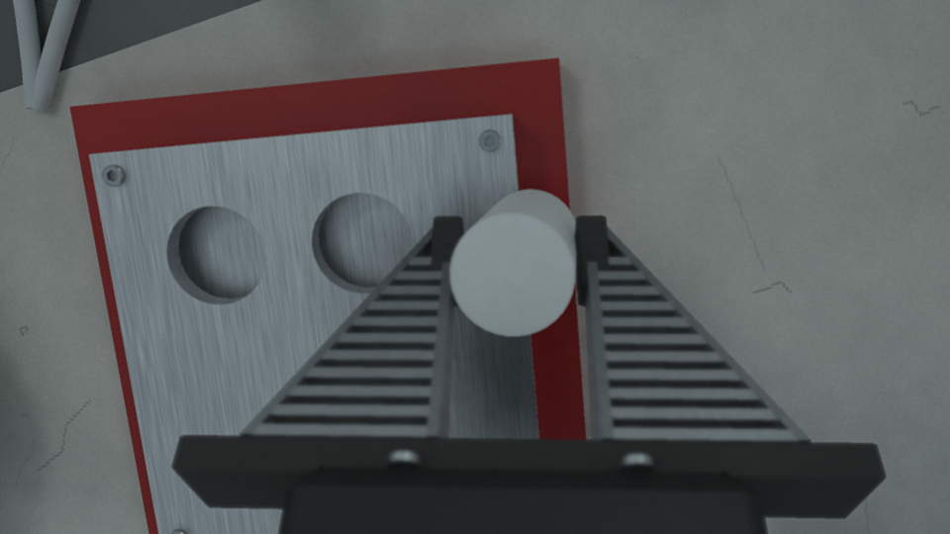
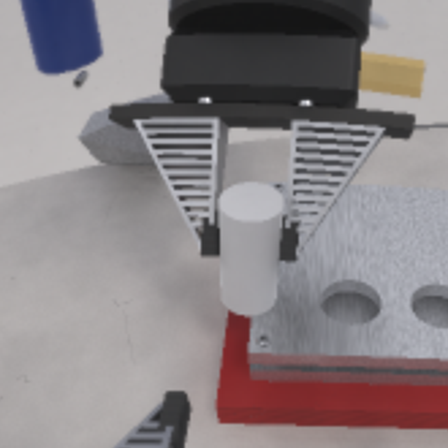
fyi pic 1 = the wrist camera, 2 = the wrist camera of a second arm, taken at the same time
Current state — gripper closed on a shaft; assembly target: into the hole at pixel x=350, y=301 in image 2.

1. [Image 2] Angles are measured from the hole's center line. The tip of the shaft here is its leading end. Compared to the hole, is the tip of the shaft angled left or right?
Left.
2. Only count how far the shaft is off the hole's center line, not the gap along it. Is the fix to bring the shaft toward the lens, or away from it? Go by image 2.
Toward the lens, 3 mm.
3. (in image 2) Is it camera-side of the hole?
No.
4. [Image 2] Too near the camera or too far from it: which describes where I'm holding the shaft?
Too far from it.
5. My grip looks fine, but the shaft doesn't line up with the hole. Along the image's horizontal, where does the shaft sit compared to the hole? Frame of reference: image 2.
To the left of it.
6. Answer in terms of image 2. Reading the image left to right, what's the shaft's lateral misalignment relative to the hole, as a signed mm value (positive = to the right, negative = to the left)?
-40 mm
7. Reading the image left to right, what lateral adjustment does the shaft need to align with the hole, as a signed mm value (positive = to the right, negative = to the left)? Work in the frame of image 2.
+40 mm
